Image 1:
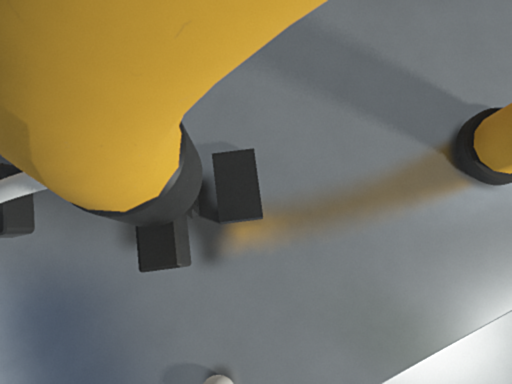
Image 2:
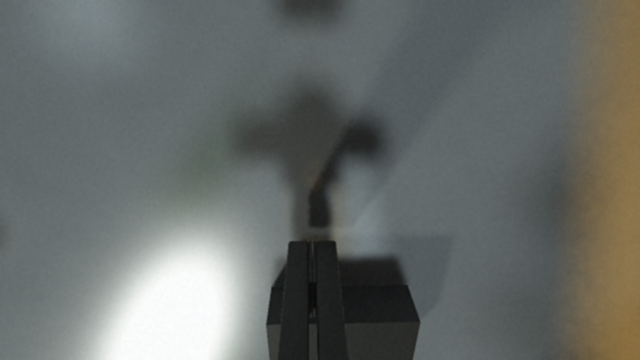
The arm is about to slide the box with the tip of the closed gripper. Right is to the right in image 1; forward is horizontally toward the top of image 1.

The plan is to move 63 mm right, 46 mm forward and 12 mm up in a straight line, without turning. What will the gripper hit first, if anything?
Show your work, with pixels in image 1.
Path of the gripper's tip: (189, 206) to (245, 164)
Height above the table: 13 mm to 25 mm
After 27 mm, a finger hits the box at (217, 198).
Answer: The box
